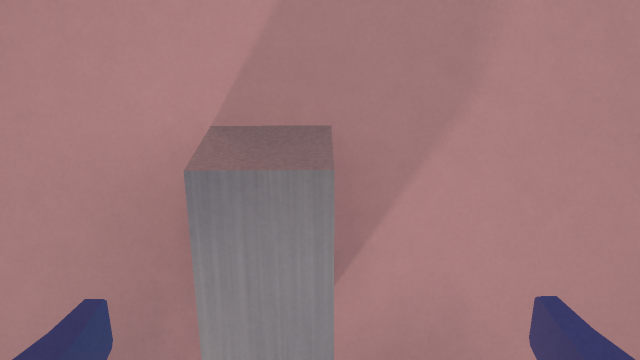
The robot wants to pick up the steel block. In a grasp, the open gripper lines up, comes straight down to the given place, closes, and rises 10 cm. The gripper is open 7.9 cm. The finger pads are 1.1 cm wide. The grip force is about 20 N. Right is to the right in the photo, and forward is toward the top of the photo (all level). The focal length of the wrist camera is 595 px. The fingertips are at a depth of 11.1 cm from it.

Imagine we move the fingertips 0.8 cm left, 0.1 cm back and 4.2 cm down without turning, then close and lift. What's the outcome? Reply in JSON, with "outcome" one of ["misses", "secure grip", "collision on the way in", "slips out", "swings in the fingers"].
{"outcome": "secure grip"}
